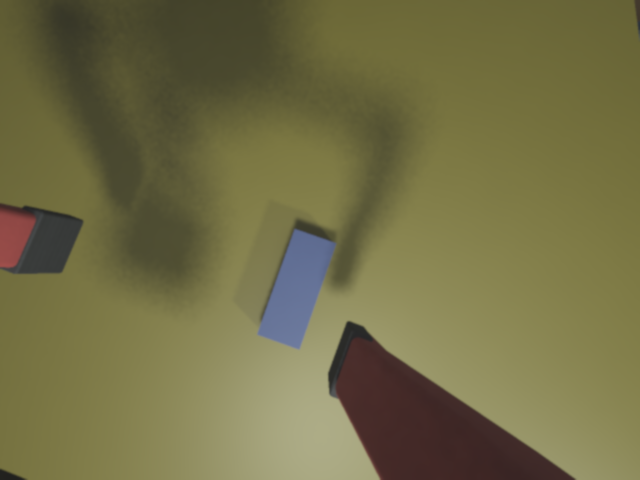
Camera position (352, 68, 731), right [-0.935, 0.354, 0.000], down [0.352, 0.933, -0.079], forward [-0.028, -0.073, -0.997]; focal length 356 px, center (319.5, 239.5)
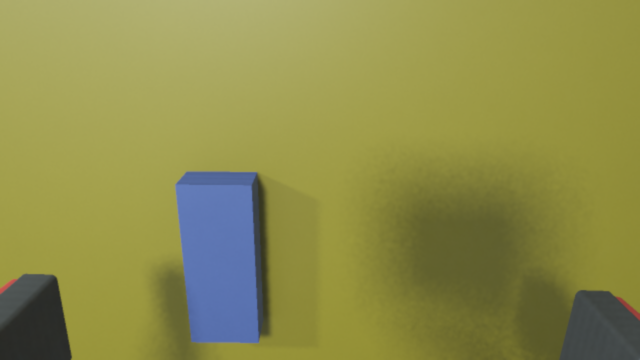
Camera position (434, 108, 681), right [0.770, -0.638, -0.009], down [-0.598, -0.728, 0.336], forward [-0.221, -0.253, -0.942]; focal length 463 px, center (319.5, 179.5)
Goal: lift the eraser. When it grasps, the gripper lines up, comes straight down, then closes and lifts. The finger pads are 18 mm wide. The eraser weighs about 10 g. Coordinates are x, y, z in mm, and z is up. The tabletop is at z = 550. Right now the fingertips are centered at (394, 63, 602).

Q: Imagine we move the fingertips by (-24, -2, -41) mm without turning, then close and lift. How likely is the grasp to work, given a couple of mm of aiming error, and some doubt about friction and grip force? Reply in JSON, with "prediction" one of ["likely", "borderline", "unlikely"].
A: {"prediction": "borderline"}

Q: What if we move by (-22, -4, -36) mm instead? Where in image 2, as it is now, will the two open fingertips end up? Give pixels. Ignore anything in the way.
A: (93, 292) and (443, 302)

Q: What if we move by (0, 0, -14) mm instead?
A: (97, 281) and (535, 294)

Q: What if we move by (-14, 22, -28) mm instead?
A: (22, 224) and (420, 236)
